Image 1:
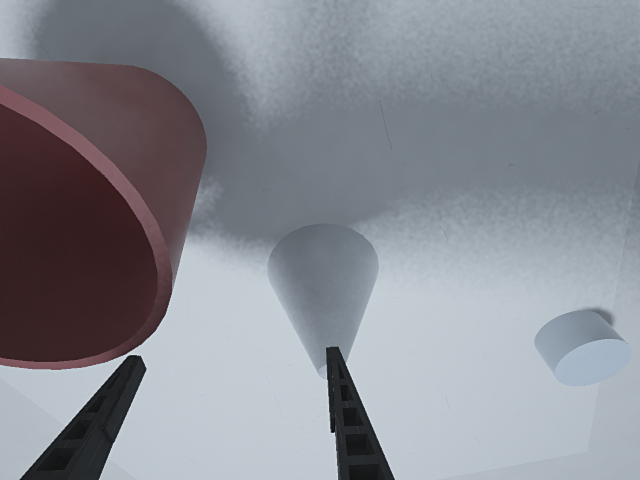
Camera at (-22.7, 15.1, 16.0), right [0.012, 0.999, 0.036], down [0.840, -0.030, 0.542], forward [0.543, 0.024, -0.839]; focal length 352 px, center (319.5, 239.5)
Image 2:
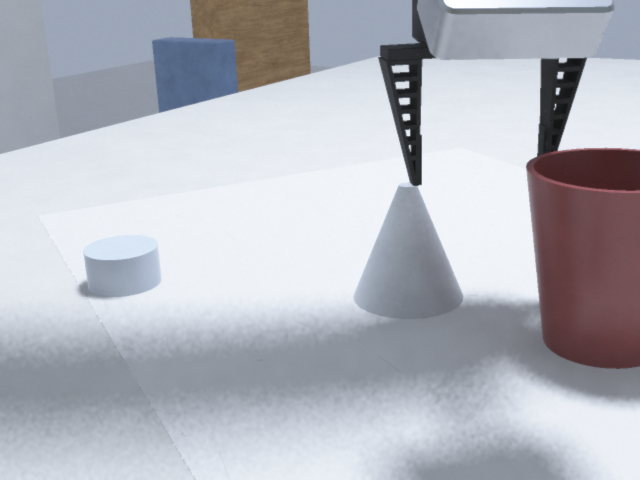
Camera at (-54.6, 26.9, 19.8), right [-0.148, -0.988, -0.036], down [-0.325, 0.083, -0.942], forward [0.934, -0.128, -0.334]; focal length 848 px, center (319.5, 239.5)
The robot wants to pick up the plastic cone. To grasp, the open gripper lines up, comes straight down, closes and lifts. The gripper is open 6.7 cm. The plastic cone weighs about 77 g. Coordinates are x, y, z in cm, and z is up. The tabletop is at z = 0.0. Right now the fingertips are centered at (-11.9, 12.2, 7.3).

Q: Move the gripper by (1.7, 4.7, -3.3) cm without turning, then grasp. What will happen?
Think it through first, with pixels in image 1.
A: Open fingertips: (279, 324) and (419, 318)
Their height above the table: 4.0 cm
Way in: clear.
The fingers overlap it by 2.7 cm from their tips.
Width at the pads: 3.1 cm
Once gripped, the pads press on it about 20° from head-on.
Weight: about 77 g
Center of mass: (324, 294), 0.1 cm horizontally from the middle of where it's gripped
The pads can hold that.
Answer: It's held firmly, and lifts cleanly.

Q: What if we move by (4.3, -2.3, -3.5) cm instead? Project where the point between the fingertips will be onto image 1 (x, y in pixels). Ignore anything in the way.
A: (214, 357)

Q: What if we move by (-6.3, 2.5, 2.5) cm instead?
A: (293, 254)

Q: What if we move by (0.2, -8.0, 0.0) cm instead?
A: (16, 369)

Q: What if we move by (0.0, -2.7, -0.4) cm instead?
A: (166, 351)

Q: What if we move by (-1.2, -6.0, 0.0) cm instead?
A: (56, 341)

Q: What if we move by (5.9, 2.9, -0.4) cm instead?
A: (315, 430)
